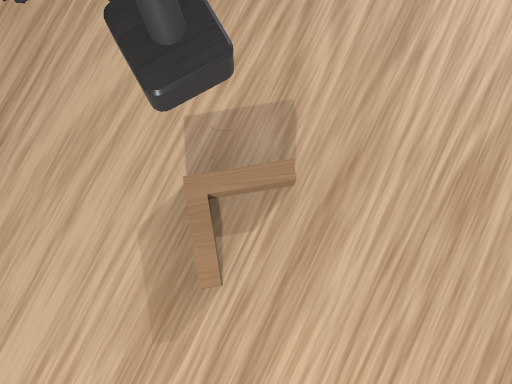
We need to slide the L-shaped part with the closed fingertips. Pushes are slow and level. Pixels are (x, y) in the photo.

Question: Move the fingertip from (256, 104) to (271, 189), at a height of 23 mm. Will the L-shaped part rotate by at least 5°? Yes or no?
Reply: Yes
